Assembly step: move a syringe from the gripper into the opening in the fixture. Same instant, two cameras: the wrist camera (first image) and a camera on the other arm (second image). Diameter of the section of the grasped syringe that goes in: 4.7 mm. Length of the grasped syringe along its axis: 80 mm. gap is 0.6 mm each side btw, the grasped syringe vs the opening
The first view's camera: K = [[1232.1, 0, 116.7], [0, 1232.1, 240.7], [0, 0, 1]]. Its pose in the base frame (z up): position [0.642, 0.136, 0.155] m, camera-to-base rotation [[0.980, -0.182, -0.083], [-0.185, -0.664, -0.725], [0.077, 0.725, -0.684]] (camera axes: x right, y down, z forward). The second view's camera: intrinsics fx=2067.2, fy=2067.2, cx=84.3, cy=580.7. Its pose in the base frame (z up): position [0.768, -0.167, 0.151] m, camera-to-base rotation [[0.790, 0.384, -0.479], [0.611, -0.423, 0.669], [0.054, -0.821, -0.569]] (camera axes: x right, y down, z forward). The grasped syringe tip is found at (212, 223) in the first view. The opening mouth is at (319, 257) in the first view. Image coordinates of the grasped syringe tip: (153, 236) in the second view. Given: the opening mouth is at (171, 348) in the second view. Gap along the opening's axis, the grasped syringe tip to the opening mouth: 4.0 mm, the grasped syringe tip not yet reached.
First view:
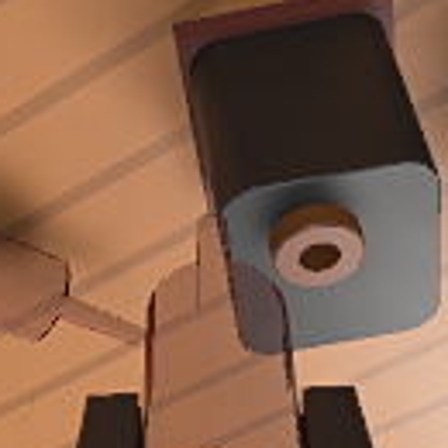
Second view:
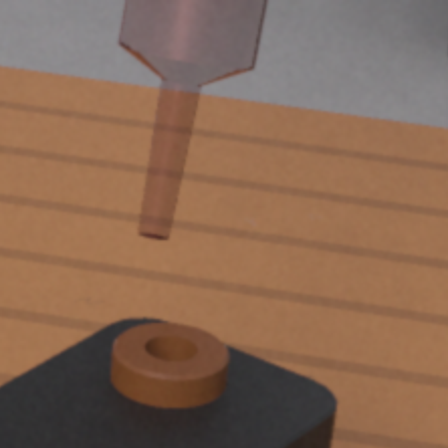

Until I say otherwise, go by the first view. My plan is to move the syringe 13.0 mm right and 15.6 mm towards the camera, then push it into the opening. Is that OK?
Not yet. That move goes the wrong way. Tilt the syringe's rear end 3.0° right and 16.4° away from the camera, pivoting on its leading end. Move the syringe 13.0 mm right and 15.6 mm away from the camera. Then push it straight in.
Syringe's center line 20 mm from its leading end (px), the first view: (216, 312)
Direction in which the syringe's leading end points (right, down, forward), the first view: [0.04, -0.52, 0.85]
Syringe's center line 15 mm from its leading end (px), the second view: (176, 109)
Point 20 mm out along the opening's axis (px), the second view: (185, 181)
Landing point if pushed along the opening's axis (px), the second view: (150, 267)
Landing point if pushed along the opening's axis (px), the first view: (208, 202)
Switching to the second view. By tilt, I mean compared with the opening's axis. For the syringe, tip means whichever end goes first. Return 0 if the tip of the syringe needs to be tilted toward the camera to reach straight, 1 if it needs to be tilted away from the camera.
1
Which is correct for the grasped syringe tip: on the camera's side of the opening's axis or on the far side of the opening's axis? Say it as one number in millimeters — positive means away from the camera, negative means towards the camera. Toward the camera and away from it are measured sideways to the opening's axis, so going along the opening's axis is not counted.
20.0
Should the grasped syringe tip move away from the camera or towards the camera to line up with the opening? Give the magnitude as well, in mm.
20.0 mm towards
